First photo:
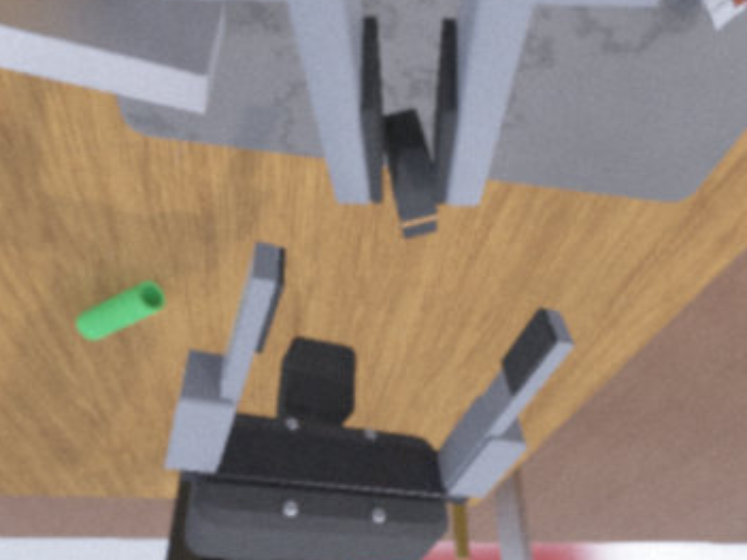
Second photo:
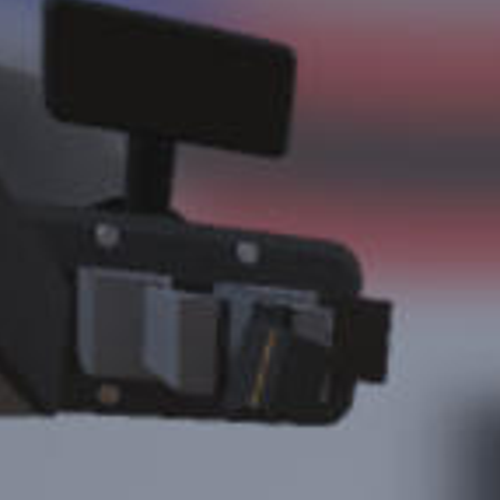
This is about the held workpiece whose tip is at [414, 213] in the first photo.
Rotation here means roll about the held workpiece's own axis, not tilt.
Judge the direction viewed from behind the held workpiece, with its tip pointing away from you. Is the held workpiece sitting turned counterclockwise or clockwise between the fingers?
Counterclockwise
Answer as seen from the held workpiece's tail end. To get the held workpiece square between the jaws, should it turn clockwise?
Yes
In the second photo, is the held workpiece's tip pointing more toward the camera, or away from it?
Toward
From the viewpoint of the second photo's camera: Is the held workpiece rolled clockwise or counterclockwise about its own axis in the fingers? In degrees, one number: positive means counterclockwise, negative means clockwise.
-14
